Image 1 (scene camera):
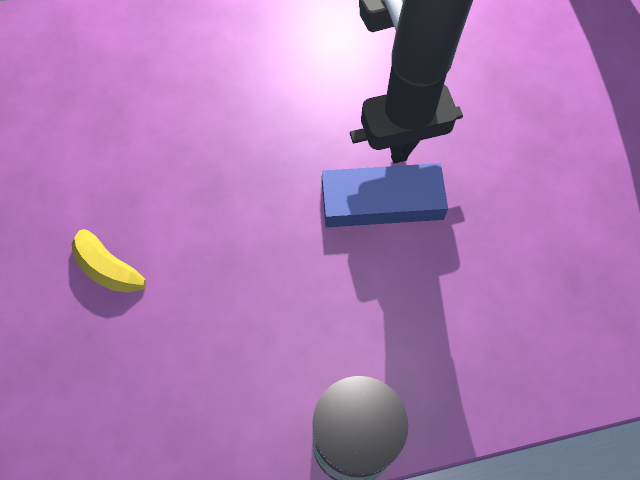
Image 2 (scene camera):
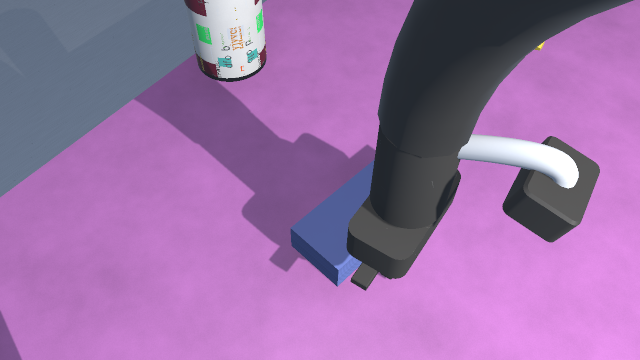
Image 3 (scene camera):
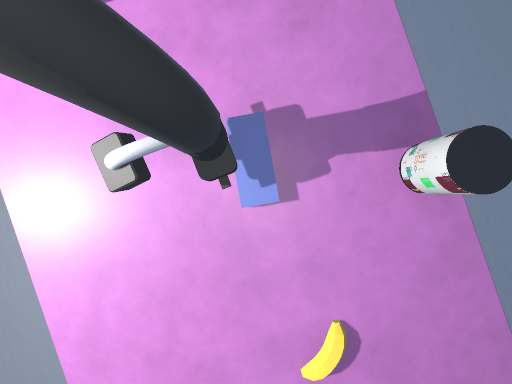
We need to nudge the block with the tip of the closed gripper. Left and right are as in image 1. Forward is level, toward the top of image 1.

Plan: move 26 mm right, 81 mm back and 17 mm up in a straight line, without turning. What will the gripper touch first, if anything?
The block
